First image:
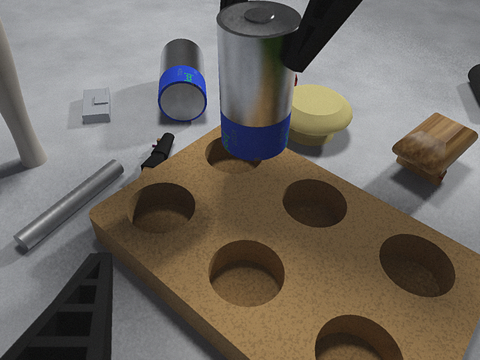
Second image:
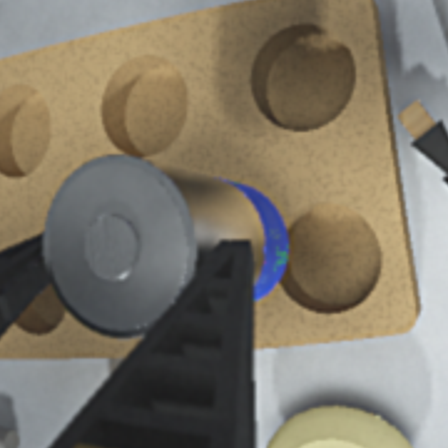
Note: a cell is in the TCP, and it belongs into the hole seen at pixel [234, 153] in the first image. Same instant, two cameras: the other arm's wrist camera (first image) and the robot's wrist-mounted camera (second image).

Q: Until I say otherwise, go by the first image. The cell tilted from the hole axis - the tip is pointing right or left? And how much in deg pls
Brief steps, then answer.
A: Tip at [254, 138]
50 mm back along its center line: [258, 44]
If it were straight, that would be at [263, 42]
The difference has a component of 5.6 px left
At about 2.46 px/mm, that's 5.6 / 2.46 = 2.3 mm
Its tail end leans asin(2.3 / 50) = 3° that way, so its tip points right
=> 3 deg right
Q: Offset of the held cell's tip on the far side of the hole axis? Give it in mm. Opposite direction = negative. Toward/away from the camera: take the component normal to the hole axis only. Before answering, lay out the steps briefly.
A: The first image: tip at [254, 138], hole at [234, 153]
The second image: tip at [229, 244], hole at [326, 258]
Let g be the gap along the axis, d the offset away from the first image's camera, and s the offset to the right in the first image
s ≈ 10.4 mm
In the first image it looks 7.9 mm out along the axis: 0.75 g + 0.66 d - 0.02 s = 7.9
In the second image it looks -12.9 mm across the axis (down is positive): 0.92 d + 0.39 s = -12.9
Solving: g = 27.0 mm, d = -18.4 mm
=> -18.4
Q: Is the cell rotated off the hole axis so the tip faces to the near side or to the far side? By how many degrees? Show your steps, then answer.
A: Tip at [254, 138]
50 mm back along its center line: [258, 44]
If it were straight, that would be at [263, 42]
The difference has a component of 1.5 px to the near side
At about 1.12 px/mm, that's 1.5 / 1.12 = 1.3 mm
Its tail end leans asin(1.3 / 50) = 1° that way, so its tip points to the far side
=> 1 deg to the far side
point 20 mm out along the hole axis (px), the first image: [235, 125]
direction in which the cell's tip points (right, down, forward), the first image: [0.00, 0.69, 0.72]
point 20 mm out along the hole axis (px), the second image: [310, 265]
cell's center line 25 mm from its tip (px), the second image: [192, 245]
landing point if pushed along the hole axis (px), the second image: [261, 239]
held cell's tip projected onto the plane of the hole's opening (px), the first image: [250, 176]
